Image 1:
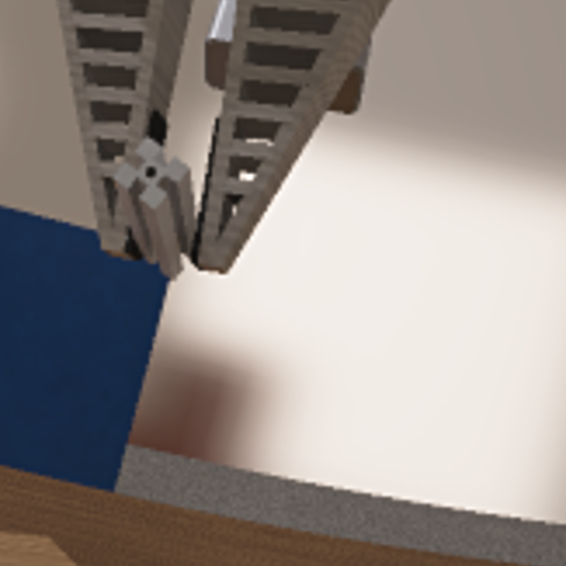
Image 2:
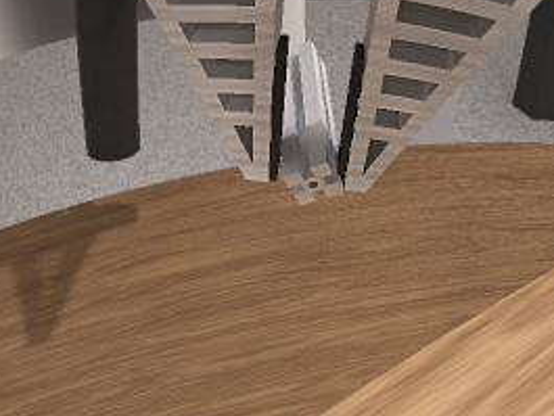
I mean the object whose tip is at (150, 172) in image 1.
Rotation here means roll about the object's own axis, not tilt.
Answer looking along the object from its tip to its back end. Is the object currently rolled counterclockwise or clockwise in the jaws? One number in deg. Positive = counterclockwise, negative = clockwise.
-27
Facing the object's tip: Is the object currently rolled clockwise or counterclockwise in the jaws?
Clockwise
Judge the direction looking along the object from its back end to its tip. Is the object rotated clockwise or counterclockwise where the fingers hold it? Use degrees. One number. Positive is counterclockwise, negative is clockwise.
27
